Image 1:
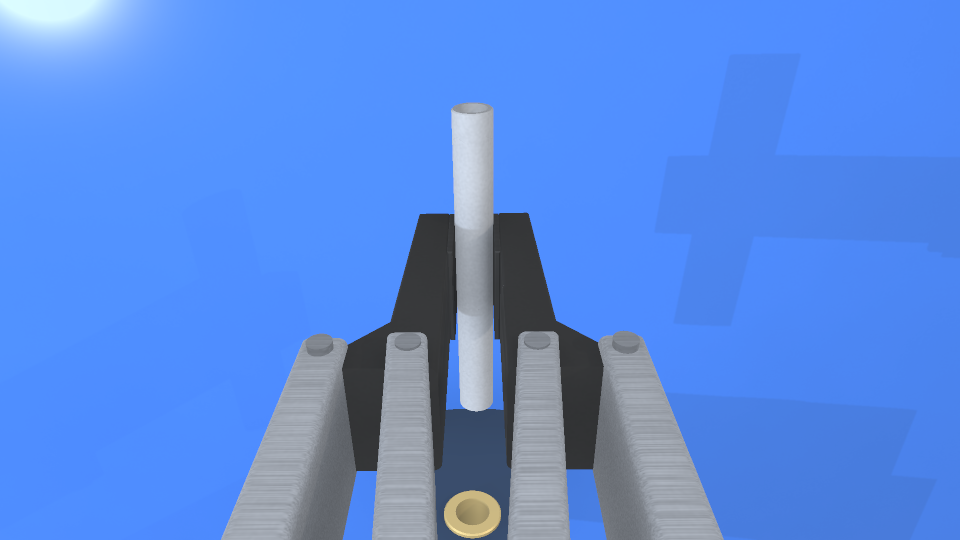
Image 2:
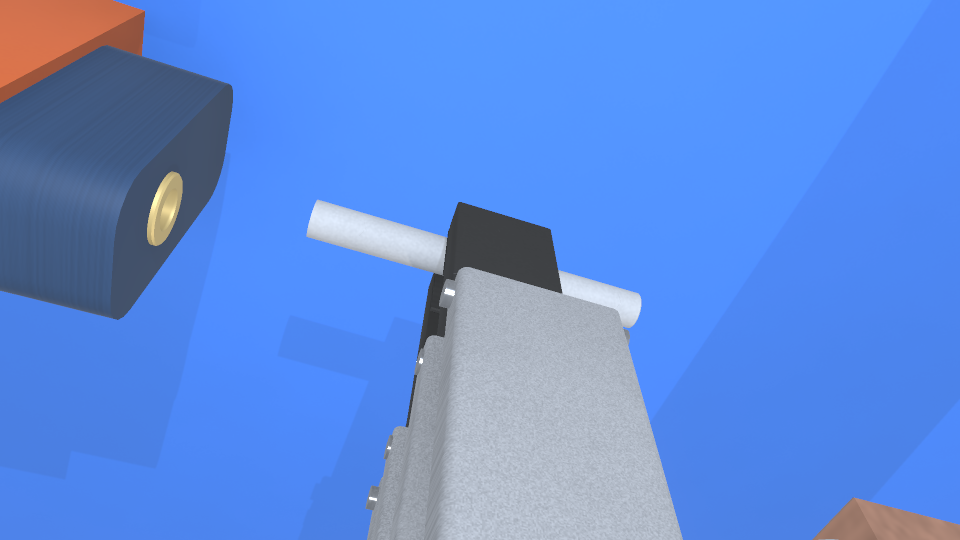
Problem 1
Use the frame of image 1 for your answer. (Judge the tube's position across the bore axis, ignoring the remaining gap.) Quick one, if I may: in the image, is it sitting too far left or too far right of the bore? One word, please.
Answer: right
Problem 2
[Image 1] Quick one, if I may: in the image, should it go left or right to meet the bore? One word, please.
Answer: left
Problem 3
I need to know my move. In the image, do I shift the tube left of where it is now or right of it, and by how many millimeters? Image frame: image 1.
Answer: Left of it, 0.9 mm
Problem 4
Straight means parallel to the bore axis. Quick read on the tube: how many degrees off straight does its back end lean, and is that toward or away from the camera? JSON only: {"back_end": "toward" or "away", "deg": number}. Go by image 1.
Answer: {"back_end": "toward", "deg": 2}
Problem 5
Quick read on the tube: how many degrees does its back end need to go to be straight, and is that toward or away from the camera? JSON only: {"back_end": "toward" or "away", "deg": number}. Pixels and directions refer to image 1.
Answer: {"back_end": "away", "deg": 2}
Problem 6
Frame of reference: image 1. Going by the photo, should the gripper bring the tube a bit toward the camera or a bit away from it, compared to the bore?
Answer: A bit toward the camera, 14.5 mm.
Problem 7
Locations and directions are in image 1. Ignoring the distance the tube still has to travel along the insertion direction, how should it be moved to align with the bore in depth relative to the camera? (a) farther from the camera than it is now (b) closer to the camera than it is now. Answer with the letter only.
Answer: b
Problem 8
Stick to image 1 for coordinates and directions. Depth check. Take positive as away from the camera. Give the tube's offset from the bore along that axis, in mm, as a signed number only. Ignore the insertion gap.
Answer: +14.5
